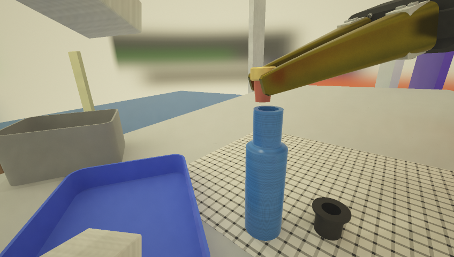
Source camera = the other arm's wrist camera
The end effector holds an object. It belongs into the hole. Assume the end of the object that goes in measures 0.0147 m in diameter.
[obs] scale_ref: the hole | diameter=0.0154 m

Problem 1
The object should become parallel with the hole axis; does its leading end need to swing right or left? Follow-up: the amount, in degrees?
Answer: left, 1.2°
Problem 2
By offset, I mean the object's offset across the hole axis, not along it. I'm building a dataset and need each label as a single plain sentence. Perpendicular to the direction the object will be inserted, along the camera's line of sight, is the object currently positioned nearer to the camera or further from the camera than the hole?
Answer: It is positioned further from the camera.
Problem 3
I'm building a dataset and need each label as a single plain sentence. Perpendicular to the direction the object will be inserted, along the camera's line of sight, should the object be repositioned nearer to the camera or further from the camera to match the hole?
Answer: It should be repositioned nearer to the camera.
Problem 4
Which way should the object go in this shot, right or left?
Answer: It should go right.
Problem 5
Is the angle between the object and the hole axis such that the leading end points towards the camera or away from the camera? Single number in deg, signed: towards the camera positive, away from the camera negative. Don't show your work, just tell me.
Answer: 2.5
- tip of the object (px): (262, 101)
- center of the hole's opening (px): (268, 108)
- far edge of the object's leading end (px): (262, 100)
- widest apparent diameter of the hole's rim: 21 px
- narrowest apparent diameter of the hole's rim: 5 px
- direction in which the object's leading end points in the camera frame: [0.03, 0.96, 0.28]
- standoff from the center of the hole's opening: 2.5 mm
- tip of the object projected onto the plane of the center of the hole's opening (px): (262, 104)
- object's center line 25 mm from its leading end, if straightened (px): (263, 69)
